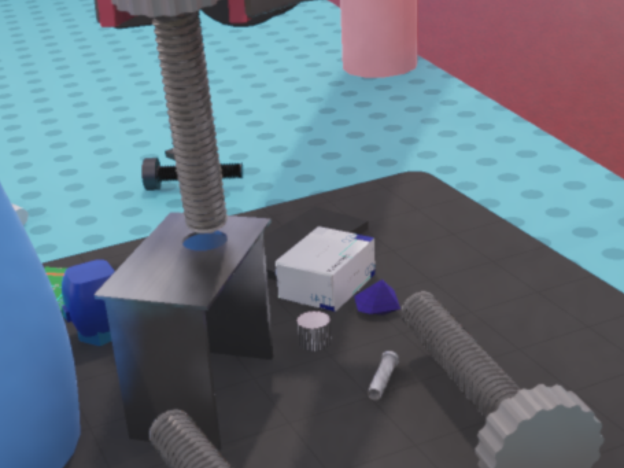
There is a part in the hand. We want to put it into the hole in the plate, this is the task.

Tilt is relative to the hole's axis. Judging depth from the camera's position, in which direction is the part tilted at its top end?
Toward the camera's position

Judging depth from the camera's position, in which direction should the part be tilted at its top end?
Away from the camera's position

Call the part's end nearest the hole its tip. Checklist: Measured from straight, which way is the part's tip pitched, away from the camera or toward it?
The tip is pitched 8.9° away from the camera.

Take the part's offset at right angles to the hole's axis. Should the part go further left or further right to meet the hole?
left

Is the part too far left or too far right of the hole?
right

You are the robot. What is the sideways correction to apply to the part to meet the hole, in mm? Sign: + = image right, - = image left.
-2 mm

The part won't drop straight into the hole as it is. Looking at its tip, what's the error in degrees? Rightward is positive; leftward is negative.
+1.7°

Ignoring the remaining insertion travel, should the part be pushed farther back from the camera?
No.
